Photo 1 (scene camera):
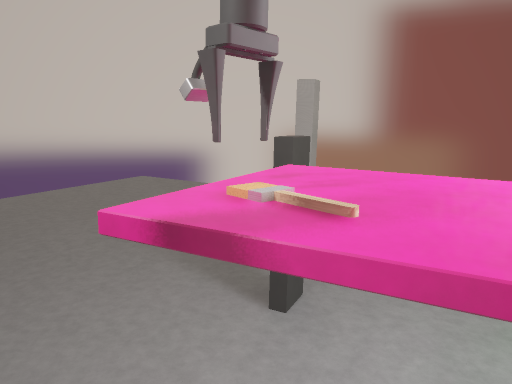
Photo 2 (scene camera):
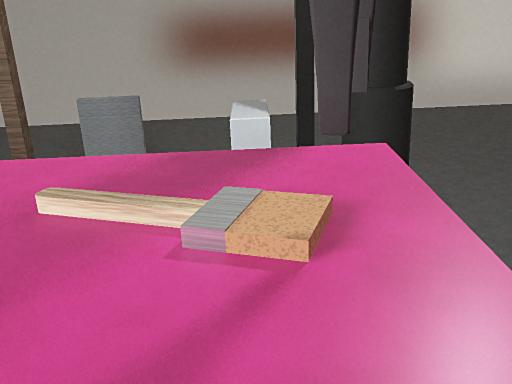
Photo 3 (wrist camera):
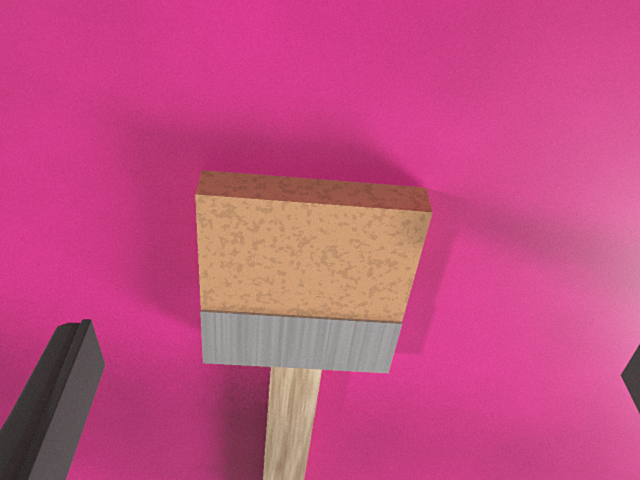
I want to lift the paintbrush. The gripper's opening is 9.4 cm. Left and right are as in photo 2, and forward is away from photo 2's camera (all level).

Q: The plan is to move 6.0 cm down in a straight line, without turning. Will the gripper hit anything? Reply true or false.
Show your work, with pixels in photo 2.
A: Path of the gripper's tip: (347, 109) to (345, 221)
Height above the table: 7.4 cm to 1.3 cm
Nothing is in the way.
Answer: false
